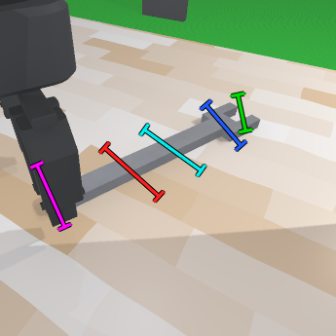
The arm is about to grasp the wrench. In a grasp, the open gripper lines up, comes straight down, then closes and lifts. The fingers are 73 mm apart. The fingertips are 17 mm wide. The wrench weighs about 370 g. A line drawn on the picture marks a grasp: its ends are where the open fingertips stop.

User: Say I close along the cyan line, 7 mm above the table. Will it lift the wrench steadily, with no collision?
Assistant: Yes
